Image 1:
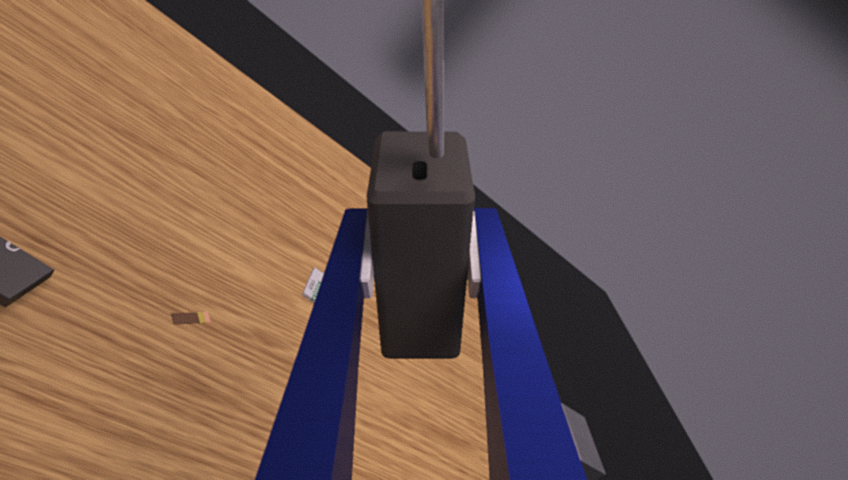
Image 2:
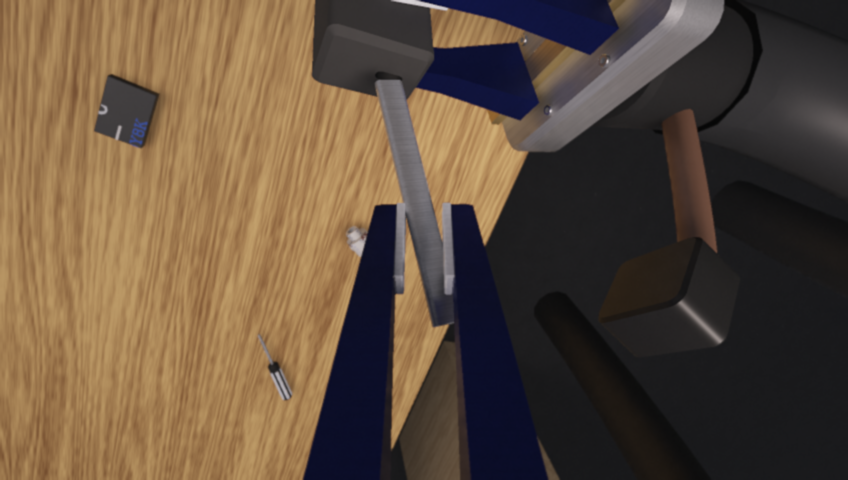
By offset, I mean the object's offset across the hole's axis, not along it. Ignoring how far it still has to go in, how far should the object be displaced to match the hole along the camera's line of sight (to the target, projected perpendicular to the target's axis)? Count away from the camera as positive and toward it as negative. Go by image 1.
-1.9 mm
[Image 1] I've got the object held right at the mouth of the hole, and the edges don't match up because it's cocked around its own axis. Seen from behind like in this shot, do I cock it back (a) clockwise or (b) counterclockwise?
a
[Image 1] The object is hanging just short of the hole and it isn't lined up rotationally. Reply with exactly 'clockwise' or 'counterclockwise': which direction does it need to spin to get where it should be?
clockwise
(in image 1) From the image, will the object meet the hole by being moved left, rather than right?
Yes
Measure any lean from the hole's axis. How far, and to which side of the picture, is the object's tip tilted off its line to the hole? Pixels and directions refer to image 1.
2° to the right
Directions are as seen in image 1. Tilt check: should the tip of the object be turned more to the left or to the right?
left
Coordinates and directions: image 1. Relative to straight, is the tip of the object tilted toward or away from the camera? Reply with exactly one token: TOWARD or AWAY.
AWAY
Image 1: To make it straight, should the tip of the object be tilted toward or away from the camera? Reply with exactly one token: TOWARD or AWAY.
TOWARD
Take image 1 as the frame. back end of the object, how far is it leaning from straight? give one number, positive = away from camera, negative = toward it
-12°
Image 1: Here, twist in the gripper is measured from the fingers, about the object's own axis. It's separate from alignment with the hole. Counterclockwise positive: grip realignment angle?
+21°
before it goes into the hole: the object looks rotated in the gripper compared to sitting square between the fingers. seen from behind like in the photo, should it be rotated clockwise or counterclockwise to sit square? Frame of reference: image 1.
counterclockwise
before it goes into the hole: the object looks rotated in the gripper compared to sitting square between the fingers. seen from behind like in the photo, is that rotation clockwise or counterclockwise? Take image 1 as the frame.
clockwise
